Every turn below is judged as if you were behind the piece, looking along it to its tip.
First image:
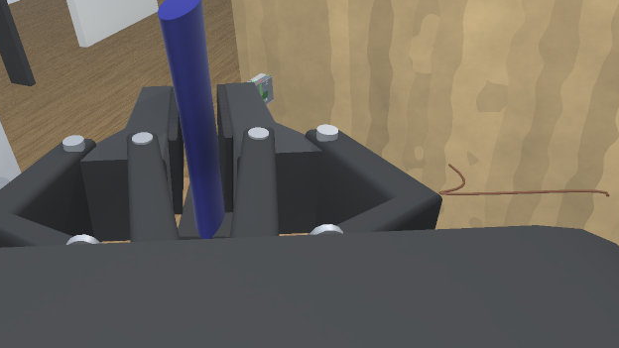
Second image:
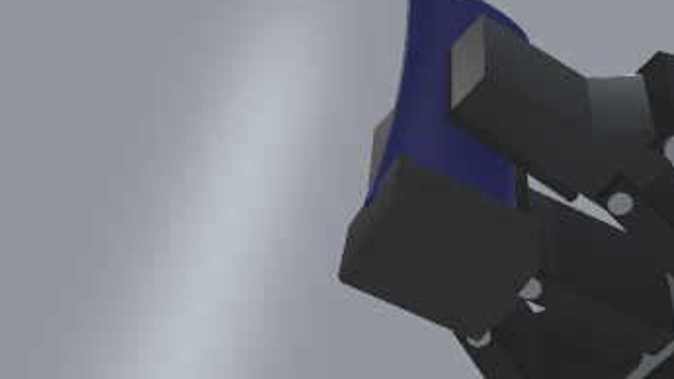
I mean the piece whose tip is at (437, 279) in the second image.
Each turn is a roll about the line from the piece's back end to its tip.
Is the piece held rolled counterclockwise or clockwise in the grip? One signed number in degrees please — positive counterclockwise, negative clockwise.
-9
